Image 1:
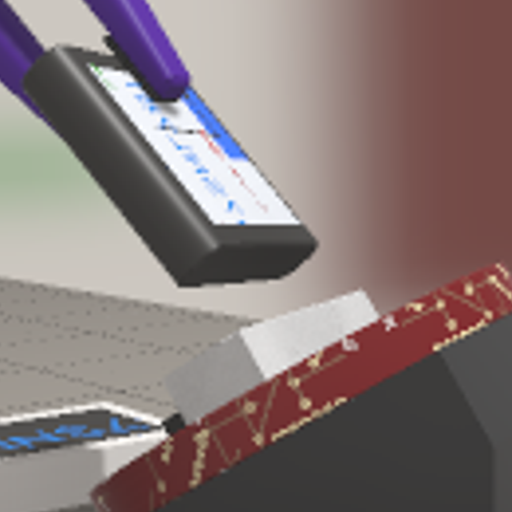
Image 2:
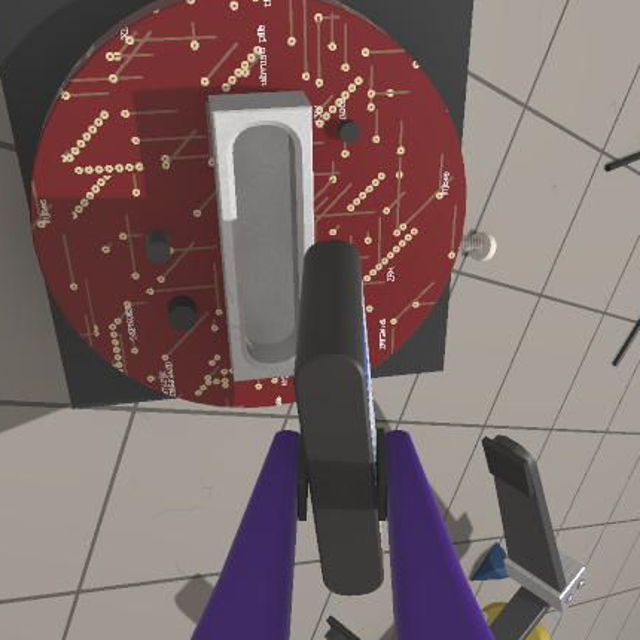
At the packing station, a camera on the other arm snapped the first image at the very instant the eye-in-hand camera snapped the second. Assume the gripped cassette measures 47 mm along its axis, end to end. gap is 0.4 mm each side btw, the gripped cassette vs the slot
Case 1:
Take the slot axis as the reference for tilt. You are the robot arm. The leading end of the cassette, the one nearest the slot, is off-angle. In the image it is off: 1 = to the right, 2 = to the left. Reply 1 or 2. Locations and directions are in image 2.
1
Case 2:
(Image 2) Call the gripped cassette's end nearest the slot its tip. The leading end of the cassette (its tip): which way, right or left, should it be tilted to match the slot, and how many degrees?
Left, 10°
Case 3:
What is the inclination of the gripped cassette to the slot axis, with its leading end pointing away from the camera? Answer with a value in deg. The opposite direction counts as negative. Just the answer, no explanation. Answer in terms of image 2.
4
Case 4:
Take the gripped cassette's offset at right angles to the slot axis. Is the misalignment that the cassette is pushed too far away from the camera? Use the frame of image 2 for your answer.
Yes
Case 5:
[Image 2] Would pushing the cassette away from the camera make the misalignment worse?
Yes
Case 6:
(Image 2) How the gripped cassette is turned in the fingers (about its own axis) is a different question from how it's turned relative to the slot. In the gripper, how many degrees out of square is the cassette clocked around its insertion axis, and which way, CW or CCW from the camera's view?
5° CCW
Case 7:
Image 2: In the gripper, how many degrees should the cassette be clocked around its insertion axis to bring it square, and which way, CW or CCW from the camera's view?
5° CW
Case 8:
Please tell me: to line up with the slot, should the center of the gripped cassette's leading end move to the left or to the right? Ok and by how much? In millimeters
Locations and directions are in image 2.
Left, 8 mm
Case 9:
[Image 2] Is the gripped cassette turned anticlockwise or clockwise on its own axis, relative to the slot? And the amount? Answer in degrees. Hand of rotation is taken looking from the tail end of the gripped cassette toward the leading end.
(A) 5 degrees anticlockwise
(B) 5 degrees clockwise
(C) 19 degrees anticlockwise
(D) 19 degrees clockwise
A
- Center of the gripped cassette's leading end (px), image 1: [255, 265]
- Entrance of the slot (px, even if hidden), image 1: [270, 330]
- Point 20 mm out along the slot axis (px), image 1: [222, 244]
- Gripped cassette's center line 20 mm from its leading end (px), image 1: [190, 184]
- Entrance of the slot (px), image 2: [269, 256]
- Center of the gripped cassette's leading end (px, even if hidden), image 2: [342, 354]
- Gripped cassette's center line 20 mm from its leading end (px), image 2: [342, 404]
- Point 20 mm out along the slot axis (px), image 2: [282, 300]
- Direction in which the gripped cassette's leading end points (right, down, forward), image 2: [0.00, -0.57, 0.82]
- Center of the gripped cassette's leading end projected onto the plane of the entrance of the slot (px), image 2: [334, 332]
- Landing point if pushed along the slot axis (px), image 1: [281, 310]
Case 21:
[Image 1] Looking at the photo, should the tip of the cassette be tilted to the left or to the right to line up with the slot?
To the left.
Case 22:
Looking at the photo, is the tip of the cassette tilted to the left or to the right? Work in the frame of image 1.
To the right.
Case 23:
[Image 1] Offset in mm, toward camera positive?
24 mm
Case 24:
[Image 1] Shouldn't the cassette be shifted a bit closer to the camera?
No
